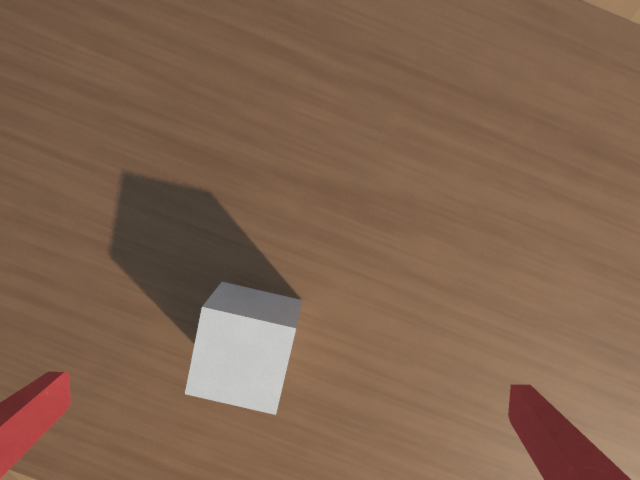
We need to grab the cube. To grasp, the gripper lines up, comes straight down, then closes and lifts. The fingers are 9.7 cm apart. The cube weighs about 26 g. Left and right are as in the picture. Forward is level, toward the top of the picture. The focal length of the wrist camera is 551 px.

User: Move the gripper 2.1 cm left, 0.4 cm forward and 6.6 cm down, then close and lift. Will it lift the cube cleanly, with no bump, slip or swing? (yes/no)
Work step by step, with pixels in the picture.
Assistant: Open fingertips: (101, 287) and (387, 293)
Their height above the table: 1.7 cm
Way in: clear.
The fingers overlap it by 1.3 cm from their tips.
They only catch its edge, so the first finger pushes it aside.
Answer: no

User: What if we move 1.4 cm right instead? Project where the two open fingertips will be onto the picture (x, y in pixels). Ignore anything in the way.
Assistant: (132, 388) and (575, 400)

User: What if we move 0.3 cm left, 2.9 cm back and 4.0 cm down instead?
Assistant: (129, 418) and (451, 427)
